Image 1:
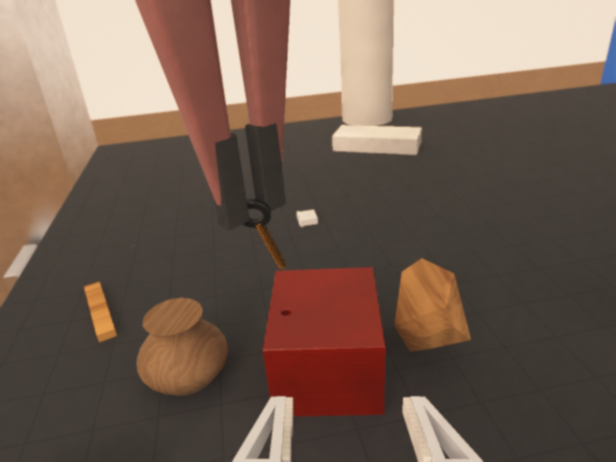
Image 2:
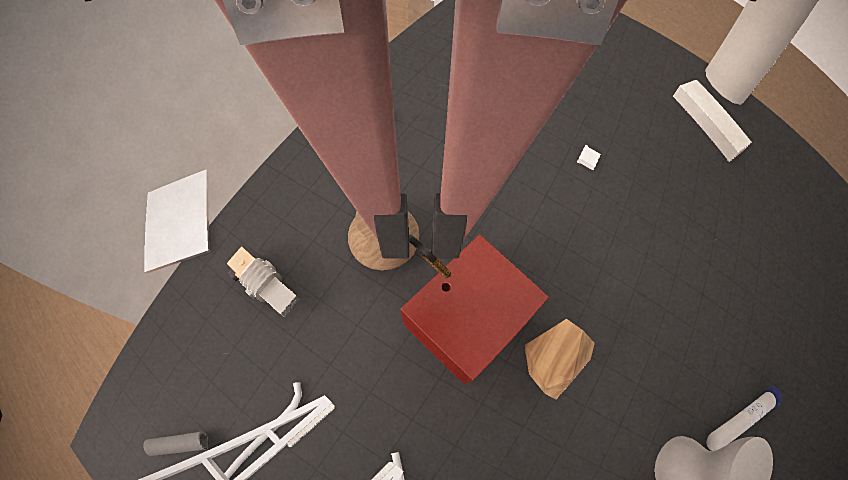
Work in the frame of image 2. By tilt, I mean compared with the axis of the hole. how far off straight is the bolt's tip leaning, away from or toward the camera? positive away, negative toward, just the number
+5°
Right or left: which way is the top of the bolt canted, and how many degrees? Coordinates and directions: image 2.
Left, 20 degrees
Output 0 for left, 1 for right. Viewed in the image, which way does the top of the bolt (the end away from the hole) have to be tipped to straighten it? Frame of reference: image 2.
1
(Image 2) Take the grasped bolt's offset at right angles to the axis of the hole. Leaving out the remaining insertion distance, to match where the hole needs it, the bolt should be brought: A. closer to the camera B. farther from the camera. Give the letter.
B
